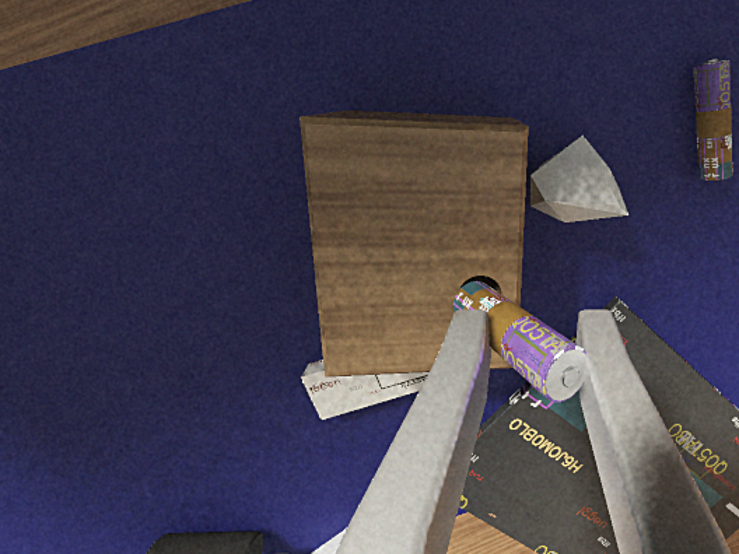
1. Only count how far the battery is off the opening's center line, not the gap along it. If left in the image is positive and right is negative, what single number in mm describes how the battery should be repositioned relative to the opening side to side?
-2.6 mm
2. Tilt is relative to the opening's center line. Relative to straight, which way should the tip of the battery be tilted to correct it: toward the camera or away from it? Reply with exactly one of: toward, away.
toward
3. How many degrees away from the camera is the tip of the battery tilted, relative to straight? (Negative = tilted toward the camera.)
2°
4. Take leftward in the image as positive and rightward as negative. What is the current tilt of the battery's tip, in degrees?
26°
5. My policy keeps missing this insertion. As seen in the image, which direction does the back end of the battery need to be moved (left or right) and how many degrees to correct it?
Left, 26 degrees
